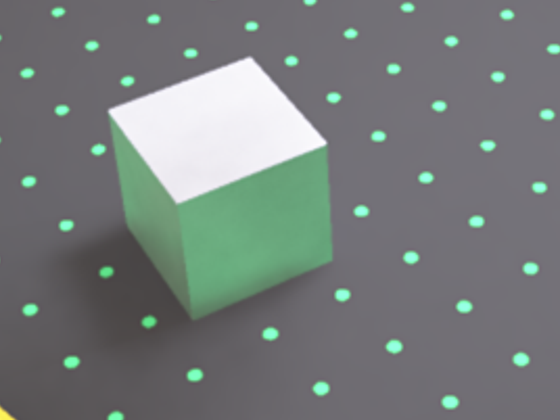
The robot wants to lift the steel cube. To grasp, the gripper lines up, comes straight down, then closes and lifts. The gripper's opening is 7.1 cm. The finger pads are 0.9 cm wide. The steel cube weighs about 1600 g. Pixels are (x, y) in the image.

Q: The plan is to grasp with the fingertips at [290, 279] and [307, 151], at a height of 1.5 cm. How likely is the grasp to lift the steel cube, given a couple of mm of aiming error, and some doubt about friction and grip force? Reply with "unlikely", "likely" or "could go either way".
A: unlikely
